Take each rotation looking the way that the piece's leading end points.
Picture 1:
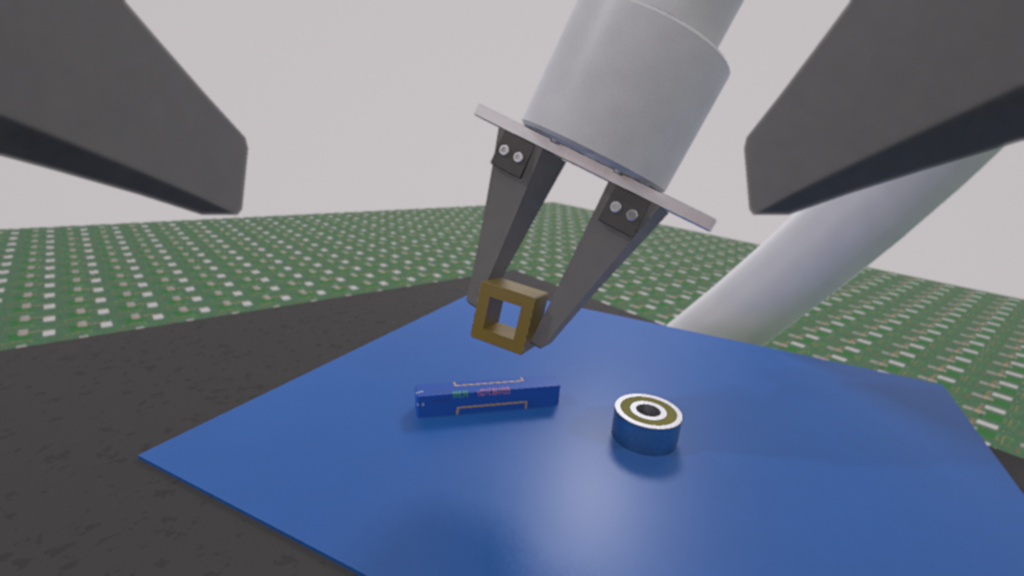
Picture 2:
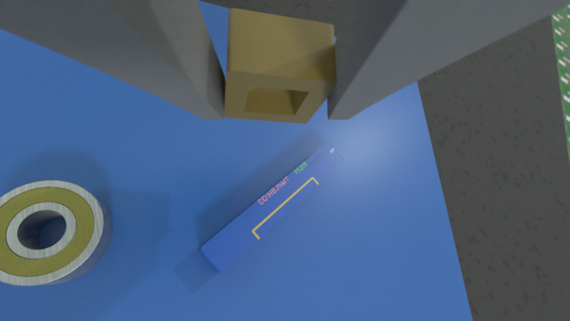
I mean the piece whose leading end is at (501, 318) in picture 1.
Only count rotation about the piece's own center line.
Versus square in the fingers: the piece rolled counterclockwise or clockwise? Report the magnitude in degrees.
13° clockwise
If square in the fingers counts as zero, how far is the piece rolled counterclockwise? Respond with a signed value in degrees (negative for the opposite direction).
-13
